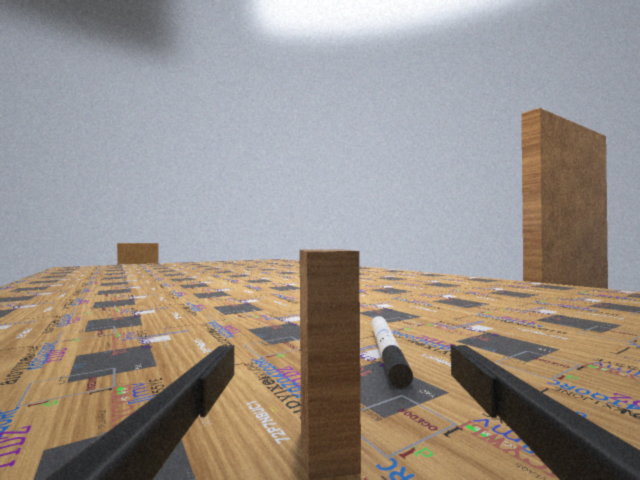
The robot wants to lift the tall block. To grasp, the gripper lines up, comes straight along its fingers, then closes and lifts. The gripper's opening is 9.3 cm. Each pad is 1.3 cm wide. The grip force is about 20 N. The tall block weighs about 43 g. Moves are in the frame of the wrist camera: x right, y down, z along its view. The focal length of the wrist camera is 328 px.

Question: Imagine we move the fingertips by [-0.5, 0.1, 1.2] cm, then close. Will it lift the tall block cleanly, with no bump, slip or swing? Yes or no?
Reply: Yes

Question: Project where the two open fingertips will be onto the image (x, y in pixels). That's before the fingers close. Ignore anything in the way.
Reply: [231, 352] and [429, 352]

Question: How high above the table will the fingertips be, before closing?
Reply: 4.6 cm

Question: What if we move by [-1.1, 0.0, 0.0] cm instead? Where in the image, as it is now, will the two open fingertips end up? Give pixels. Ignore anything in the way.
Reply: [210, 360] and [425, 360]

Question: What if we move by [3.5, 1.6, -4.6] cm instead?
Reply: [312, 473] and [635, 474]
